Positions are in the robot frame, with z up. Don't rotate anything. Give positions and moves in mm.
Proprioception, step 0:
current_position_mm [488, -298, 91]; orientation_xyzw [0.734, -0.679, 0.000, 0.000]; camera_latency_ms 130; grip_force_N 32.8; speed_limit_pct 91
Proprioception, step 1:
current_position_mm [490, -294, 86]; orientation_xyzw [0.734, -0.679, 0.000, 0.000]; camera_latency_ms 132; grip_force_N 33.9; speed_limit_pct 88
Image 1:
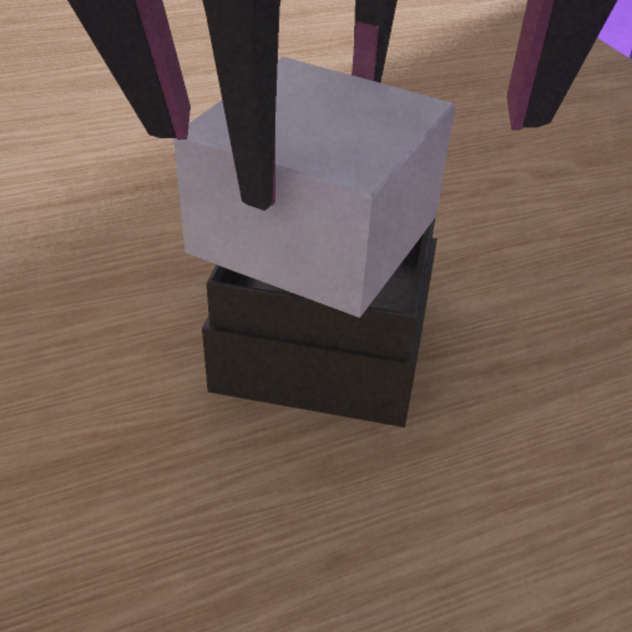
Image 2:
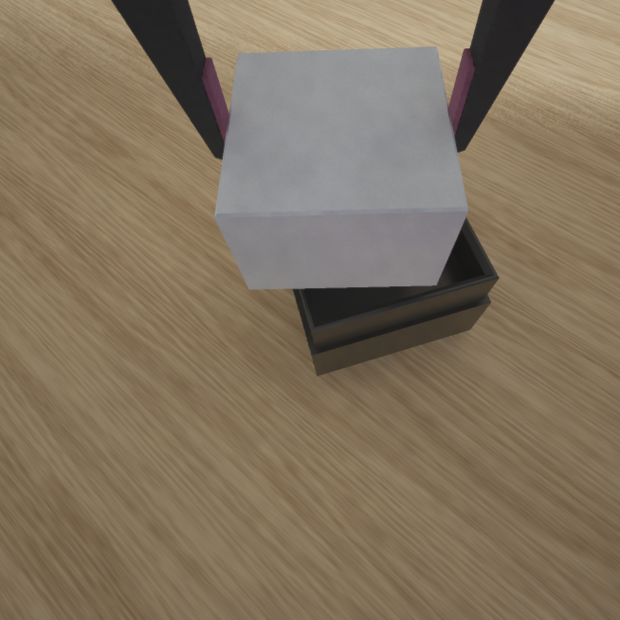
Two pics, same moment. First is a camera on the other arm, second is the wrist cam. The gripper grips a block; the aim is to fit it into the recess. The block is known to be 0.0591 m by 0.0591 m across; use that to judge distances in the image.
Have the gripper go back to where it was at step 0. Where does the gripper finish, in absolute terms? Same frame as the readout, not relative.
[488, -298, 91]
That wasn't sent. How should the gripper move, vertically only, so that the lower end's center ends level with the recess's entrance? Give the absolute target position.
[490, -294, 77]
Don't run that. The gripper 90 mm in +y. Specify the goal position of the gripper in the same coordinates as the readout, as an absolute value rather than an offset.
[490, -204, 86]
